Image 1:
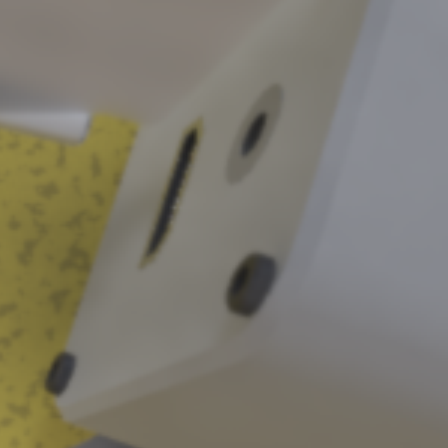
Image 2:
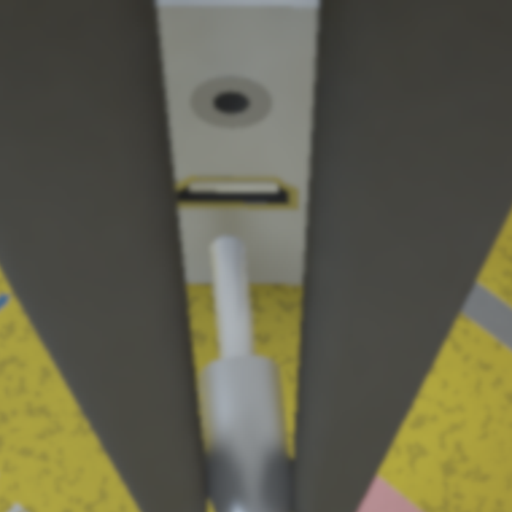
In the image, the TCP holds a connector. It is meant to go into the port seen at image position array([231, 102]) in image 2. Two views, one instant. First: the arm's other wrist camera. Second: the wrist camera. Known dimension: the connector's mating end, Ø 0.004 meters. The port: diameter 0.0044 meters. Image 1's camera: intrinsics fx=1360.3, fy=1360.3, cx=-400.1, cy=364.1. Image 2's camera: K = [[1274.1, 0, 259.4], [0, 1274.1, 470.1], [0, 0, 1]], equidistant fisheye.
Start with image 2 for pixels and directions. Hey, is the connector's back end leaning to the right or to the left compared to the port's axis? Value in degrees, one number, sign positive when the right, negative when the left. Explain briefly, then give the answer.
Leading end at [227, 242]
30 mm back along its center line: [249, 473]
If it were straight, that would be at [218, 474]
The difference has a component of 30.5 px to the right
At about 9.28 px/mm, that's 30.5 / 9.28 = 3.3 mm
Its back end leans asin(3.3 / 30) = 6° that way, so its leading end points to the left
Final answer: 6
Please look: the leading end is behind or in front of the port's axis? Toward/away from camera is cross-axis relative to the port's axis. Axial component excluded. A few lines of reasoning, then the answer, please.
Image 2: leading end at [227, 242], port at [231, 102]
Image 1: leading end at [85, 128], port at [253, 134]
Let g be the gap along the axis, d the offset away from image 2's camera, and s the offset to the right in image 2
s ≈ 0.1 mm
In image 2 it looks 16.6 mm out along the axis: 0.76 g + 0.65 d = 16.6
In image 1 it looks 14.5 mm out along the axis: 0.96 g + 0.26 d - 0.11 s = 14.5
Solving: g = 12.0 mm, d = 11.5 mm
Final answer: behind
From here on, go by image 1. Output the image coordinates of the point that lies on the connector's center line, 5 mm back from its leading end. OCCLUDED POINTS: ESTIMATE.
[36, 116]
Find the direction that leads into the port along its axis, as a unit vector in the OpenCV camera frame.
[0.93, 0.35, -0.07]
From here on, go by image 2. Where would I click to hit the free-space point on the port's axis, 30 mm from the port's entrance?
[222, 324]
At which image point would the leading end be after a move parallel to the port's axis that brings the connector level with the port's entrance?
[229, 162]
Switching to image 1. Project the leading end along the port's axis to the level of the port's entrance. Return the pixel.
[201, 169]
